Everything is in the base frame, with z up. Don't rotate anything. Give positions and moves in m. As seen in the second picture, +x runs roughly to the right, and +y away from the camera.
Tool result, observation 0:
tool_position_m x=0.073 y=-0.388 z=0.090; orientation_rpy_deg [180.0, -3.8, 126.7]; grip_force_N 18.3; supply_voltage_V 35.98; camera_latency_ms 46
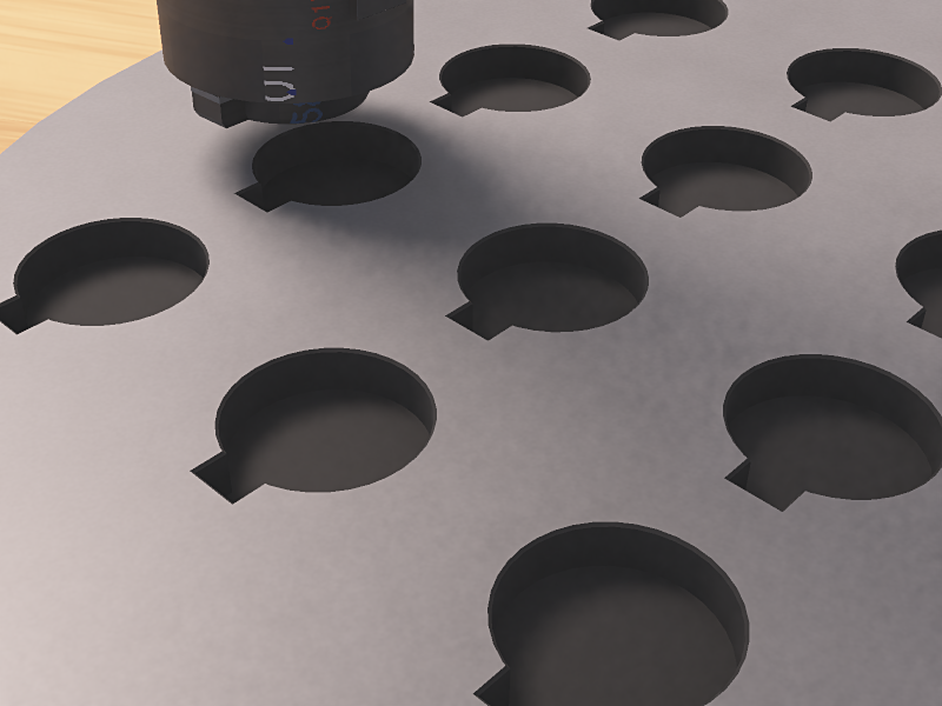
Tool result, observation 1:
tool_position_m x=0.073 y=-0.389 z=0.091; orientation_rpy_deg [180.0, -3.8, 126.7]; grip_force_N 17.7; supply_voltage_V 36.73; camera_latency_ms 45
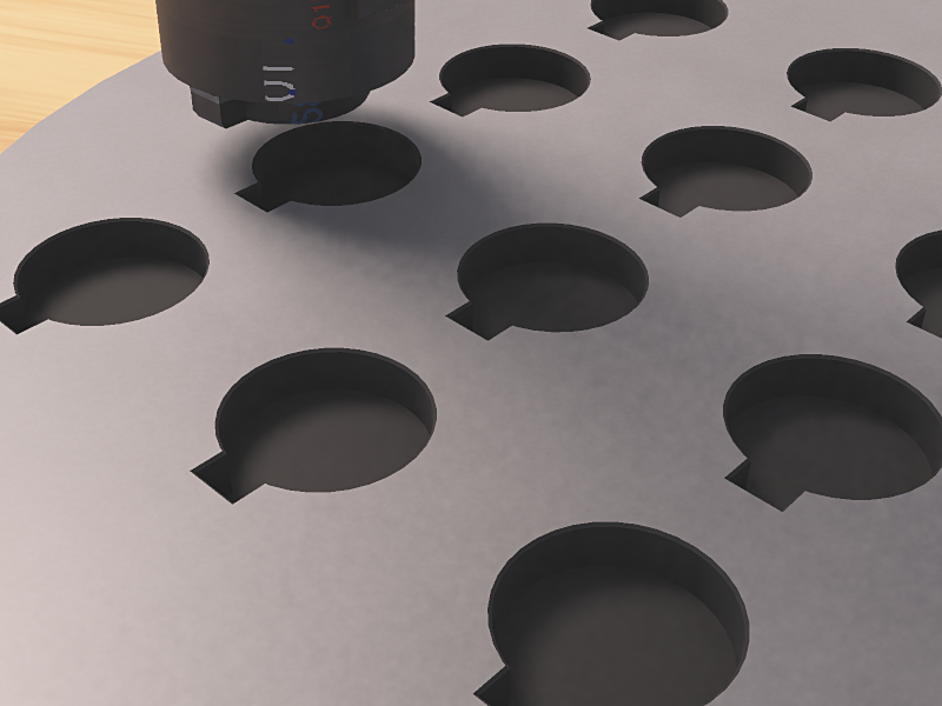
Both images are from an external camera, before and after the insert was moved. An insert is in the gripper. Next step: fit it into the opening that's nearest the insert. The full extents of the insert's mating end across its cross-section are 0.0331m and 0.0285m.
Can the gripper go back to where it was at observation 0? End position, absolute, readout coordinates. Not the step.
x=0.073 y=-0.388 z=0.090
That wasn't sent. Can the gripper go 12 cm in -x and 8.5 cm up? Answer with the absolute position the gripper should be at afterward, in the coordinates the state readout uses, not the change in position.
x=-0.047 y=-0.389 z=0.176
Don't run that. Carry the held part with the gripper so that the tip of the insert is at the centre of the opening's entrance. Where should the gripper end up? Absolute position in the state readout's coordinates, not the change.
x=0.080 y=-0.397 z=0.081
